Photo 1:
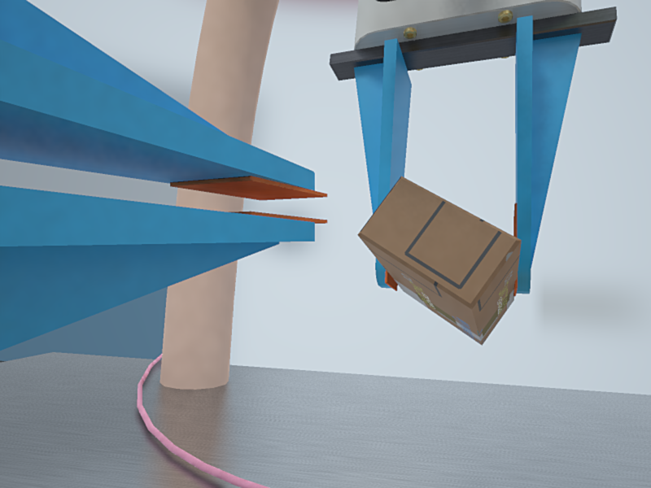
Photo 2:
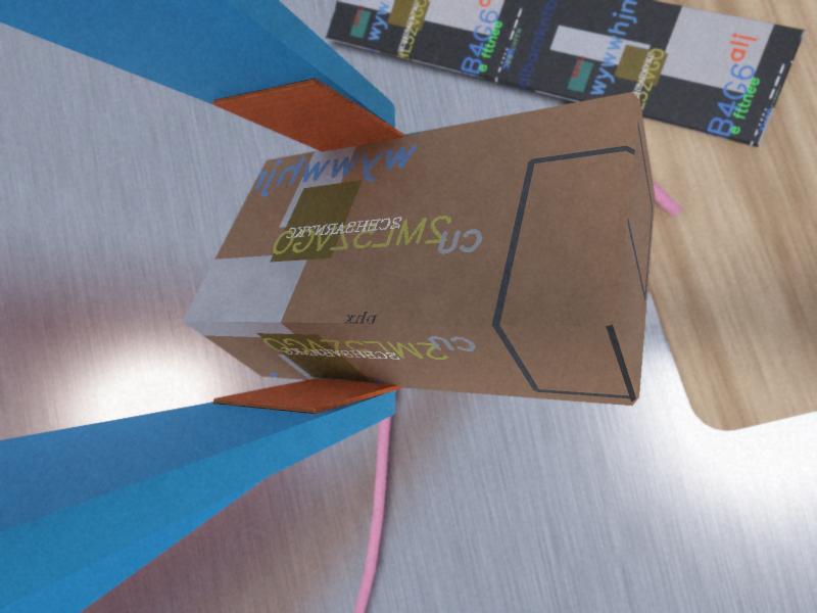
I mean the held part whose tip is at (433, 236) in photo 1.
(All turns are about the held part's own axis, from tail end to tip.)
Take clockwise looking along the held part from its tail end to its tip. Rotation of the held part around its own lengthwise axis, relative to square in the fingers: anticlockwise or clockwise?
Anticlockwise

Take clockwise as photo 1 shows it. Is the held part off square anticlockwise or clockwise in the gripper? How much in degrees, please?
32° clockwise
